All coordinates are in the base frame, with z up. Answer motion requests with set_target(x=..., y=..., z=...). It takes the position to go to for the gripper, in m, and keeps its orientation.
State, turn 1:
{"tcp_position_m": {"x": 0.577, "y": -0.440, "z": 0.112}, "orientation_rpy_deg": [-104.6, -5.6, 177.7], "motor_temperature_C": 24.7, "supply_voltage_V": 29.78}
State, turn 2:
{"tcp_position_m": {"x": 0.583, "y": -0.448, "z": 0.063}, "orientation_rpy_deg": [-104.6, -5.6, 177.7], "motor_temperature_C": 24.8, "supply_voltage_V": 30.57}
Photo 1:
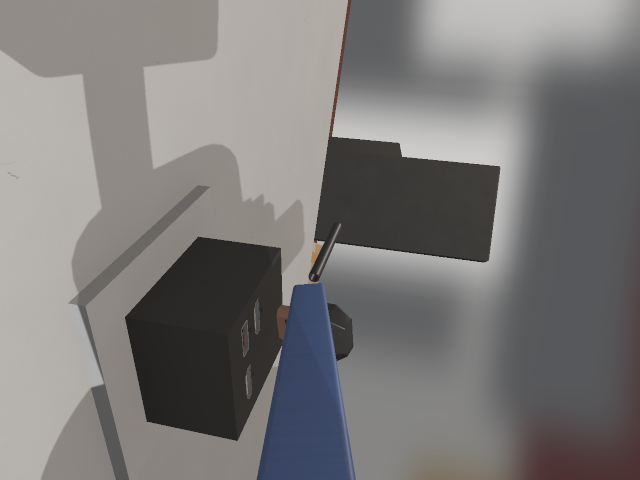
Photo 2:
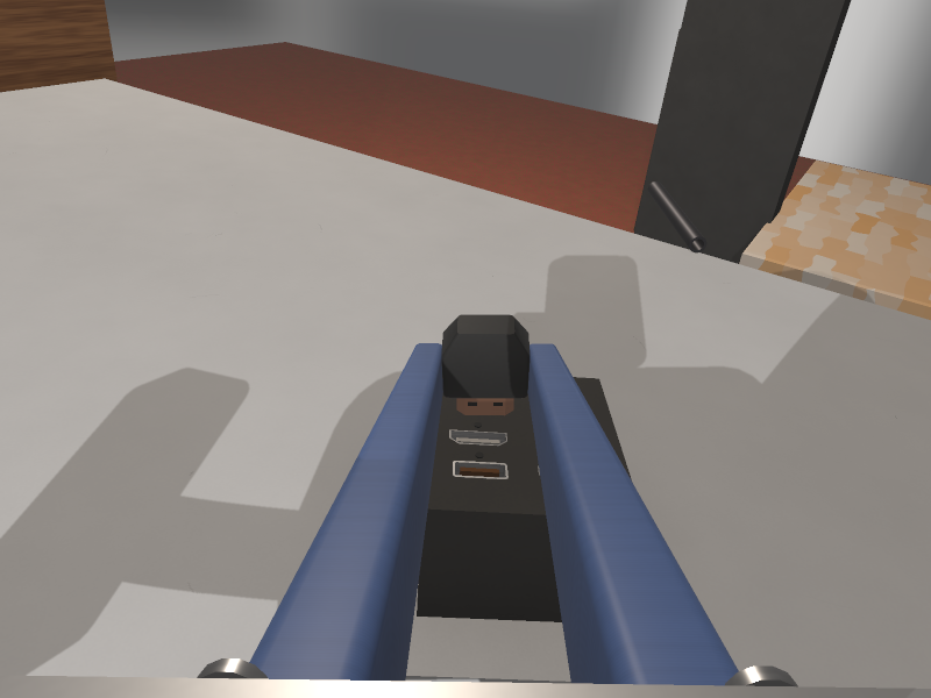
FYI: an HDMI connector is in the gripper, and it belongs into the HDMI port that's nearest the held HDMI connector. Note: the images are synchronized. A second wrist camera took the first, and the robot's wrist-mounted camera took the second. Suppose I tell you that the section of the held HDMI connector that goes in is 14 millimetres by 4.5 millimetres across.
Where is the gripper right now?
{"x": 0.583, "y": -0.448, "z": 0.063}
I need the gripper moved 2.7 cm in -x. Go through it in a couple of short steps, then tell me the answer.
Now at {"x": 0.583, "y": -0.448, "z": 0.063}
Move by {"x": -0.027, "y": 0.000, "z": 0.000}
x: 0.583 - 0.027 = 0.556
y: -0.448 + 0.000 = -0.448
z: 0.063 + 0.000 = 0.063
=> set_target(x=0.556, y=-0.448, z=0.063)
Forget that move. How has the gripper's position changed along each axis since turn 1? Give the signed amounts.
{"x": 0.006, "y": -0.008, "z": -0.049}
